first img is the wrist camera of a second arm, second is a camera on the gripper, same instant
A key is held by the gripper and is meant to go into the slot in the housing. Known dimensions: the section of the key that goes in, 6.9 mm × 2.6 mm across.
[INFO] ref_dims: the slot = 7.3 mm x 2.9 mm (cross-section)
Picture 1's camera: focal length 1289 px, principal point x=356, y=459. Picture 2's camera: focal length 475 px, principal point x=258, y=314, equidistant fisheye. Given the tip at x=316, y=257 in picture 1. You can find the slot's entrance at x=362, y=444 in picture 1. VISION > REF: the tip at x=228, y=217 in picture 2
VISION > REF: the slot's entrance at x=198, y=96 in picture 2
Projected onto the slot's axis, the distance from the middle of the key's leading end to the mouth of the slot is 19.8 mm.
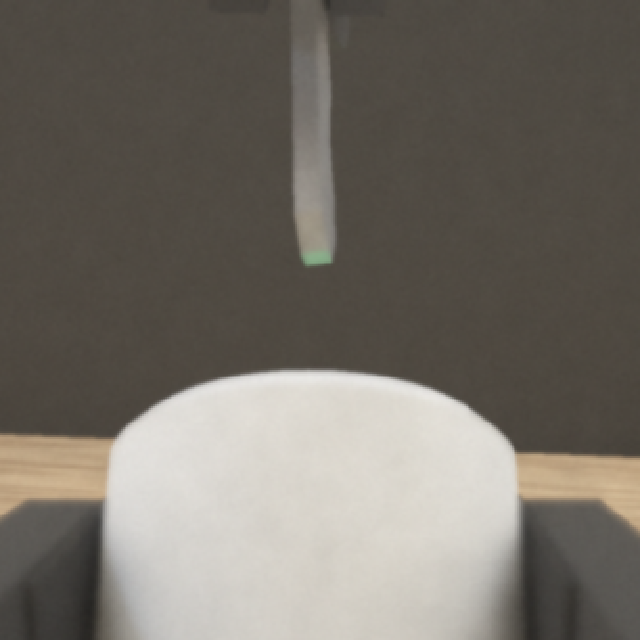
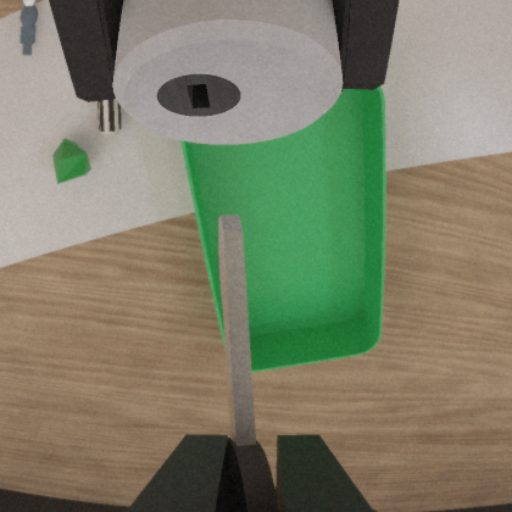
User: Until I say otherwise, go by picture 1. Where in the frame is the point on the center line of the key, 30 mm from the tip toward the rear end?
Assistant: x=310, y=14
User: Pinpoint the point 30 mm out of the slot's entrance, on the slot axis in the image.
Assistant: x=361, y=166
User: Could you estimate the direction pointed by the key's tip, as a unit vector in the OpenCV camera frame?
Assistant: [0.03, 0.92, -0.40]
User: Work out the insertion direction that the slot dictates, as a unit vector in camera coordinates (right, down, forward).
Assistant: [0.00, 0.92, -0.40]
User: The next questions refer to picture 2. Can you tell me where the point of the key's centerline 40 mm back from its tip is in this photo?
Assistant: x=246, y=501
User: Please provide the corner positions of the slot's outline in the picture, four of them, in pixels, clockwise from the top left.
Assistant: x=186, y=85, x=205, y=83, x=210, y=107, x=192, y=108
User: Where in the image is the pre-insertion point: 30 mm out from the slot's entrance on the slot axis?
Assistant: x=198, y=289
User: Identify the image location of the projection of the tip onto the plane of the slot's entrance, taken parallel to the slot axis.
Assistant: x=227, y=96
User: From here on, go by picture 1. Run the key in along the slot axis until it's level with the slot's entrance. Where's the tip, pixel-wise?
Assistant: x=314, y=446
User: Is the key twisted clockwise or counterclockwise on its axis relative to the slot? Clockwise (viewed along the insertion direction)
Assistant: Clockwise
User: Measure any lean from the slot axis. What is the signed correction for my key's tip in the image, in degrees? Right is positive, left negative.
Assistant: -2°
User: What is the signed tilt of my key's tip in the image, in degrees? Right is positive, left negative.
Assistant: 2°
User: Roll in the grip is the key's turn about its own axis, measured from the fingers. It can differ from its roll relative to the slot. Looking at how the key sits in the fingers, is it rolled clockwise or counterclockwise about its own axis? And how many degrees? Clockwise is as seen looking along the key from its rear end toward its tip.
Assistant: Clockwise, 11 deg
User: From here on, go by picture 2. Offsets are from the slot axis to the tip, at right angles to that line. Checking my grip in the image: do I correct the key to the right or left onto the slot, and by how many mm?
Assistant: Left, 4.3 mm
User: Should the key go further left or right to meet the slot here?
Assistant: left
